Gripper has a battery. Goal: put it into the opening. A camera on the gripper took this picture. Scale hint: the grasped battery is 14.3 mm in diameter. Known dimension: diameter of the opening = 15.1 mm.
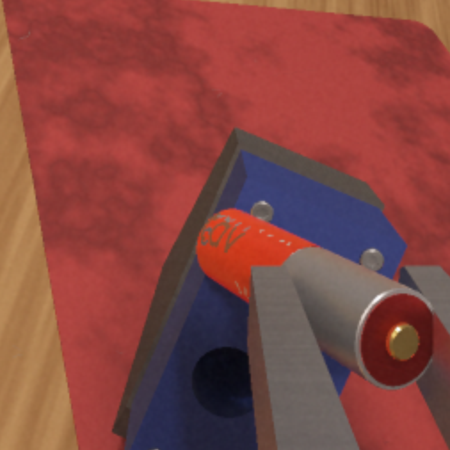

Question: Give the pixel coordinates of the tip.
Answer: x=228, y=245

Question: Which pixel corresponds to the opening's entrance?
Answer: x=227, y=382

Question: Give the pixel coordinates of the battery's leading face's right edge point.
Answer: x=260, y=238

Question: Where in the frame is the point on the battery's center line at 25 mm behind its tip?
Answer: x=299, y=284

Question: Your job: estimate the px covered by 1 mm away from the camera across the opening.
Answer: 4.7

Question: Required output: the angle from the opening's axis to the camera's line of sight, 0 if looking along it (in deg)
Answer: 26

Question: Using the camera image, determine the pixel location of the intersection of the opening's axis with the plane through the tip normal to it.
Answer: x=229, y=404

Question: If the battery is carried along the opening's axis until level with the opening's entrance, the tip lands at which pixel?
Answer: x=227, y=231

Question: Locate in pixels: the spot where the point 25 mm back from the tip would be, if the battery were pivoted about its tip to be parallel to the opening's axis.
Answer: x=233, y=293

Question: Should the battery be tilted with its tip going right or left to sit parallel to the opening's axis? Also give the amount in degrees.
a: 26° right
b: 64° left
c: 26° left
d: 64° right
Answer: a

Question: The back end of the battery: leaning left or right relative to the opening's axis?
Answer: right

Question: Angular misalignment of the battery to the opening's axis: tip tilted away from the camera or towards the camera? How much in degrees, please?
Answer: 0°

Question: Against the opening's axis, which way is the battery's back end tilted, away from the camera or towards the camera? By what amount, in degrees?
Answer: 0°

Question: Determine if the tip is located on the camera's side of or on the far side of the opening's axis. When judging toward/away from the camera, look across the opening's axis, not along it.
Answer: camera's side

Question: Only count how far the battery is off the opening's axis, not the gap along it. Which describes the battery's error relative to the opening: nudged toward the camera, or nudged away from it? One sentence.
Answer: It's nudged toward the camera.
